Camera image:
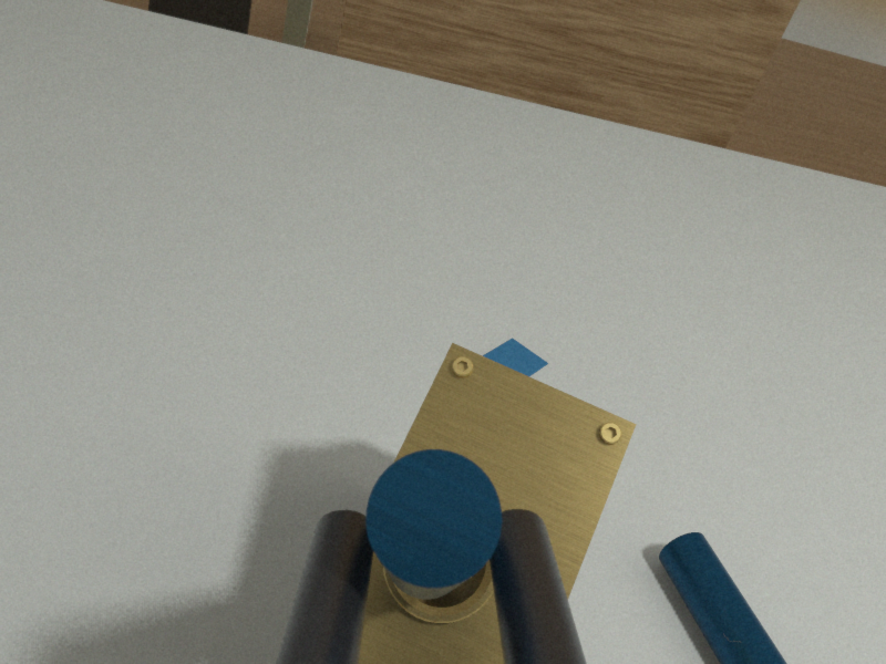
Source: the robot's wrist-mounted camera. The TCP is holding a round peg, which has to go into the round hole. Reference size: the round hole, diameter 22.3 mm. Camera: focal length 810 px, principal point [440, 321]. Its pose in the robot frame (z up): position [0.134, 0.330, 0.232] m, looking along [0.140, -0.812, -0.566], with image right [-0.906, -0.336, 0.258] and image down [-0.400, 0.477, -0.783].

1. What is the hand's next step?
Shift the round peg 3.7 mm to the right. Then push it straight in.

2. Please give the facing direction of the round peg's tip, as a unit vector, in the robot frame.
[0.02, -0.59, -0.81]

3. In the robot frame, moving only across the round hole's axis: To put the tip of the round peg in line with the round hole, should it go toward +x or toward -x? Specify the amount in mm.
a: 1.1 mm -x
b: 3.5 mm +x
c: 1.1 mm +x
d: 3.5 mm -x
d

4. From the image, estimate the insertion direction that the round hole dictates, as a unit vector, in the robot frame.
[0.00, -0.59, -0.81]

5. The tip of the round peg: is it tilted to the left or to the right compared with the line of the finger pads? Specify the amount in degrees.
left, 1.1 degrees
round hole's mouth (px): [441, 559]
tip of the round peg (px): [426, 555]
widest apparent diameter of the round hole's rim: 93 px
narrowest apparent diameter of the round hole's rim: 89 px
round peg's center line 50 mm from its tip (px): [430, 535]
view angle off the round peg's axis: 3.9 degrees
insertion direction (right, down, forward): [-0.01, 0.35, 0.94]
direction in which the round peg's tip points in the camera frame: [-0.03, 0.34, 0.94]
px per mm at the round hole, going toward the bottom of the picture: 4.2
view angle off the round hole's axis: 4.2 degrees

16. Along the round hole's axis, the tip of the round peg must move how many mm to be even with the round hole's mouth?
Unclear when looking along the axis: roughly 0 to 20 mm. A look from the side would help.
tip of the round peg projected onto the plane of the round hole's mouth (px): [426, 559]
